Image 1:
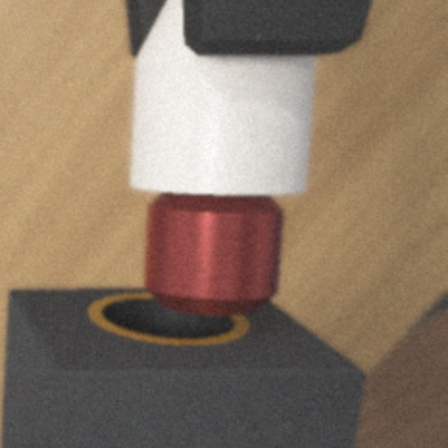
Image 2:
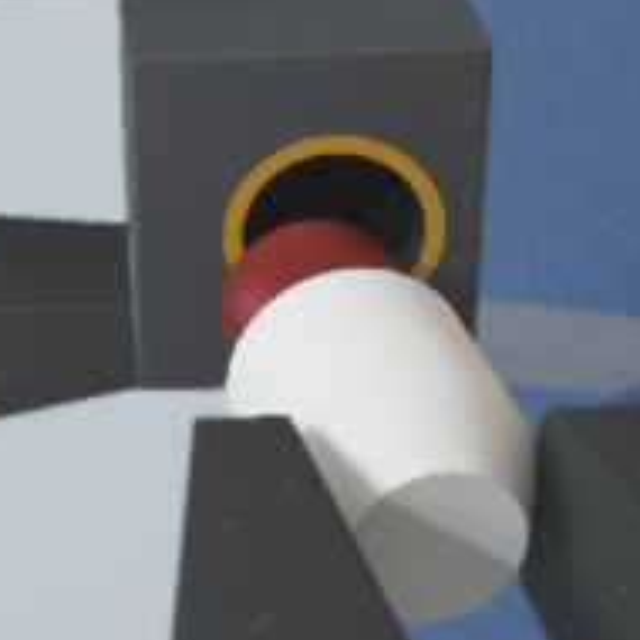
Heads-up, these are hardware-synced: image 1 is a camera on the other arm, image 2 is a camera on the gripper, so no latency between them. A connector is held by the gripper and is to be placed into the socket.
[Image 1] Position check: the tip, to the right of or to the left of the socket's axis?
right
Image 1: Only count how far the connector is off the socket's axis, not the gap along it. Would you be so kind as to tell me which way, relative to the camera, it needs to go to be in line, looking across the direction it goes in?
Away from the camera
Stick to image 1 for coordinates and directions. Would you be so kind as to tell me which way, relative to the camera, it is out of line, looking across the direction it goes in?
Toward the camera
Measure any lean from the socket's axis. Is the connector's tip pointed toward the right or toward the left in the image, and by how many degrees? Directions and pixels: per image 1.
Toward the right, 2°
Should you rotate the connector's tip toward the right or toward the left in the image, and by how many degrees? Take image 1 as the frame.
Toward the left, 2°
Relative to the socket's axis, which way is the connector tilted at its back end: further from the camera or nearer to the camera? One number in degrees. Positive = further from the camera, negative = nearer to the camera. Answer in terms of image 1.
+8
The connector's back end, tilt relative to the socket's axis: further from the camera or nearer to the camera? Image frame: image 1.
further
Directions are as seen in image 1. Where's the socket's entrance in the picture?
(167, 317)
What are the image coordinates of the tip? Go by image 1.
(208, 306)
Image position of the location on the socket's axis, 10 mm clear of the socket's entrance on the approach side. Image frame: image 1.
(175, 237)
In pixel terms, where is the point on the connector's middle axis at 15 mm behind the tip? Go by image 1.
(216, 178)
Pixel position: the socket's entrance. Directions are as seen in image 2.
(333, 234)
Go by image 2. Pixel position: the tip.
(301, 286)
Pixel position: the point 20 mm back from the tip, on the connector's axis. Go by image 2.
(370, 418)
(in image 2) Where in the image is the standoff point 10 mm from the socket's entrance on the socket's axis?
(349, 293)
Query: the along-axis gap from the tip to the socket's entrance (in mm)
2.3
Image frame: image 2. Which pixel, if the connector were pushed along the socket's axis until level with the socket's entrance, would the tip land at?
(298, 272)
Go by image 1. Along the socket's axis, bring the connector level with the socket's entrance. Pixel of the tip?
(206, 325)
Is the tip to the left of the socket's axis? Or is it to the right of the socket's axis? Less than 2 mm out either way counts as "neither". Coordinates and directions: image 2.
left
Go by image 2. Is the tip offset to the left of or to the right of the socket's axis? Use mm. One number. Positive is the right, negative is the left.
-3.6
